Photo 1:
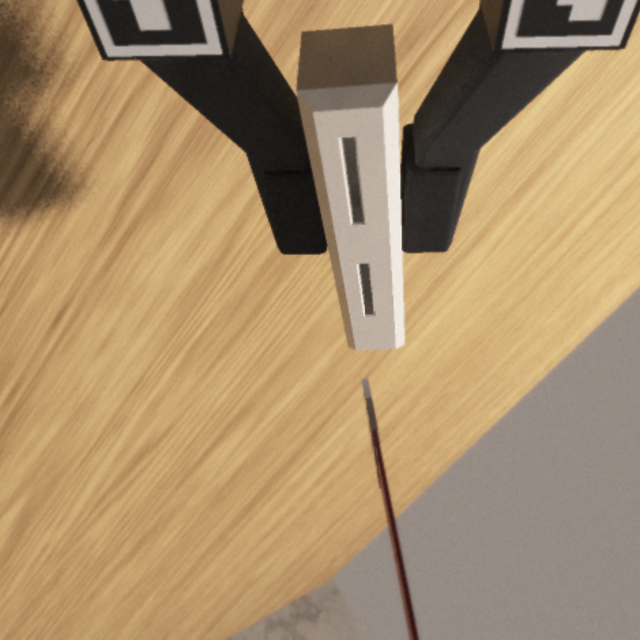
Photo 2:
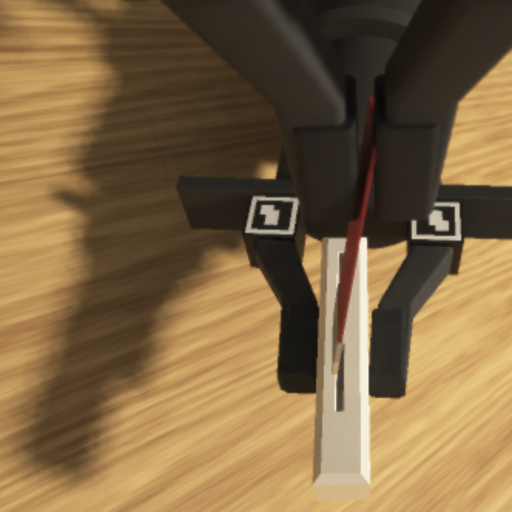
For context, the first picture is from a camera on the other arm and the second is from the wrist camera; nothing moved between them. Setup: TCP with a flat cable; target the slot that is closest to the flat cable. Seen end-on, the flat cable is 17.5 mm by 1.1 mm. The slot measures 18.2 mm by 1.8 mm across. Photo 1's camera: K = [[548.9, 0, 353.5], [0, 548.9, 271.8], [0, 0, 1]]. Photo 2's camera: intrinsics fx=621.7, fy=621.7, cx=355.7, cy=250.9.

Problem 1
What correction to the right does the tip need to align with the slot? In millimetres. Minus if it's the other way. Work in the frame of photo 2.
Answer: 0
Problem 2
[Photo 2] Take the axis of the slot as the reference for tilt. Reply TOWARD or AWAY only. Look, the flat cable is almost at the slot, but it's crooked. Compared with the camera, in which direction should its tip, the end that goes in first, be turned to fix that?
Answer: AWAY
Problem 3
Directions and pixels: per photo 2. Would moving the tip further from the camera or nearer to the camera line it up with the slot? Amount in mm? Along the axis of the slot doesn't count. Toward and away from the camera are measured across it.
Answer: 3 mm further
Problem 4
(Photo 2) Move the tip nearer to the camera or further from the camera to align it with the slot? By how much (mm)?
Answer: 3 mm further
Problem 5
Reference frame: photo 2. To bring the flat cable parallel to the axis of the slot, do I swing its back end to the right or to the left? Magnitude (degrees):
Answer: 11° left
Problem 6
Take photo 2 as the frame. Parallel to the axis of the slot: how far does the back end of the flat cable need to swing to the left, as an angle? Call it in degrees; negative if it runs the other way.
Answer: 11
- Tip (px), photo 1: (369, 410)
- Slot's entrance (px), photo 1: (366, 291)
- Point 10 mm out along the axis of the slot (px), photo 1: (367, 336)
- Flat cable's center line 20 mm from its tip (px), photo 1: (390, 520)
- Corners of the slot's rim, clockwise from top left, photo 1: (358, 264), (368, 264), (373, 315), (365, 316)
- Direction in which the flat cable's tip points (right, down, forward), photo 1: [-0.14, -0.62, 0.77]
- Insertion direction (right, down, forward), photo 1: [0.00, -0.81, 0.58]
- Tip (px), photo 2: (334, 343)
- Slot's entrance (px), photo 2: (340, 375)
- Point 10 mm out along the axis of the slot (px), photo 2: (338, 358)
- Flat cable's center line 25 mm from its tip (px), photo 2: (349, 258)
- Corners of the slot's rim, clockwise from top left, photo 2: (337, 343), (344, 343), (343, 410), (335, 410)
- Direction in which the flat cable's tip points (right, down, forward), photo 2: [-0.14, 0.76, 0.63]
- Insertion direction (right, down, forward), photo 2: [0.02, 0.59, 0.81]
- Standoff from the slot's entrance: 23 mm
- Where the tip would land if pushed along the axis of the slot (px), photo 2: (339, 386)
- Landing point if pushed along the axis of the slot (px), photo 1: (367, 299)
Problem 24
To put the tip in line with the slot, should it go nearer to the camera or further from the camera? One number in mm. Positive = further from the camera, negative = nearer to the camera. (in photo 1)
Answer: -3
